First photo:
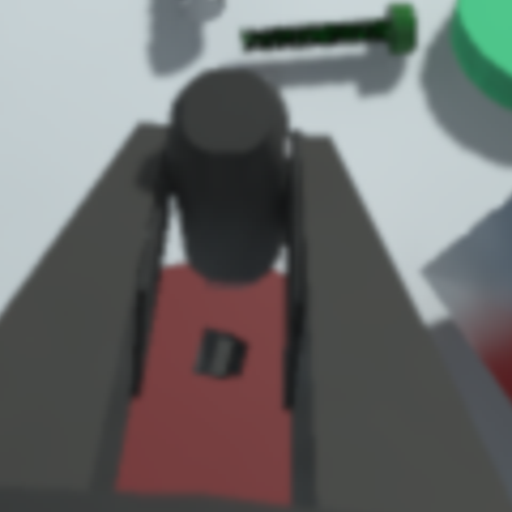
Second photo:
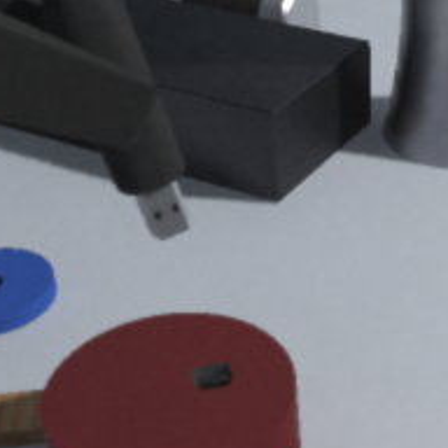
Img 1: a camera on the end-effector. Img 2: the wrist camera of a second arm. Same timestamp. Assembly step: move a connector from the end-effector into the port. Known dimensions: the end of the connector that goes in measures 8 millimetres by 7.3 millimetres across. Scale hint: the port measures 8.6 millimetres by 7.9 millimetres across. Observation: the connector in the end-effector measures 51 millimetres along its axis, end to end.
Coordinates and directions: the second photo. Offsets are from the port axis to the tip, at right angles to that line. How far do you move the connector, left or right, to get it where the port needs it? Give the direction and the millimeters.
4.2 mm right
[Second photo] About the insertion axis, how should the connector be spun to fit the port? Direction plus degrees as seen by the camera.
CW 9.0°
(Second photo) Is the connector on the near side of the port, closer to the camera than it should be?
Yes
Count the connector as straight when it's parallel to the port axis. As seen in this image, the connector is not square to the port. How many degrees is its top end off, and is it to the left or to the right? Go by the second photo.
11.6 degrees, to the left
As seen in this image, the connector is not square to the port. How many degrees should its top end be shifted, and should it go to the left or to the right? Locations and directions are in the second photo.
11.6 degrees, to the right
